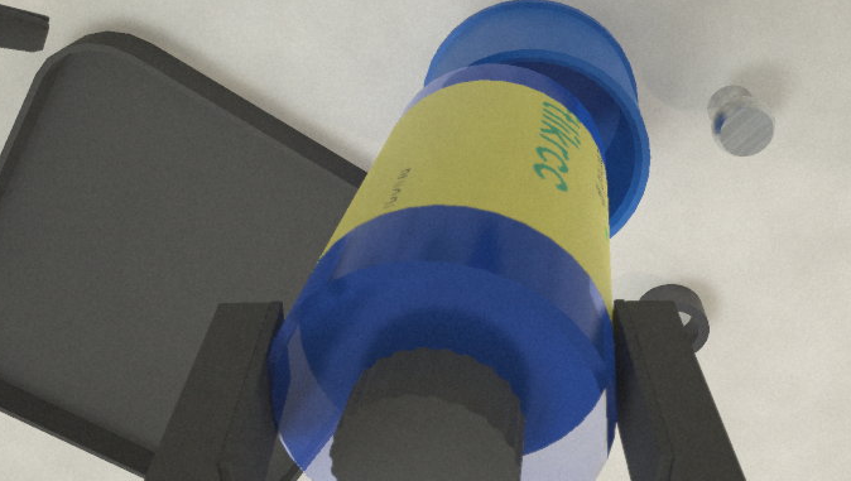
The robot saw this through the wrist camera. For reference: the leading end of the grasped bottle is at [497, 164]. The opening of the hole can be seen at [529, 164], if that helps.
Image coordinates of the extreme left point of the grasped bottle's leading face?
[398, 158]
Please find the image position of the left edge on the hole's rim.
[424, 161]
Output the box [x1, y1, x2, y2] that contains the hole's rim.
[424, 63, 635, 254]
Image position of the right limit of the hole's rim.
[635, 168]
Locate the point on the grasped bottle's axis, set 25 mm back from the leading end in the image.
[488, 203]
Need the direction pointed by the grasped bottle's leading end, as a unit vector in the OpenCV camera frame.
[0.10, -0.44, 0.89]
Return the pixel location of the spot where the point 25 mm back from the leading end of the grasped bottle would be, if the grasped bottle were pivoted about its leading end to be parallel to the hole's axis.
[494, 203]
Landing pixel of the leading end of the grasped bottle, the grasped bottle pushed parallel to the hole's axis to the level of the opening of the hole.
[498, 153]
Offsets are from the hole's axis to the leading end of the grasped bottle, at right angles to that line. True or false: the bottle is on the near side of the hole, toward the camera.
True
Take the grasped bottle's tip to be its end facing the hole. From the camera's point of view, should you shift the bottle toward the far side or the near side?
The far side
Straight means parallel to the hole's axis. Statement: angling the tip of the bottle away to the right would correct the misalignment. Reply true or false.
false
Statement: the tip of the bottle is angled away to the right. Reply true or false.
true
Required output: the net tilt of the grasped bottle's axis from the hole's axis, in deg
3.9
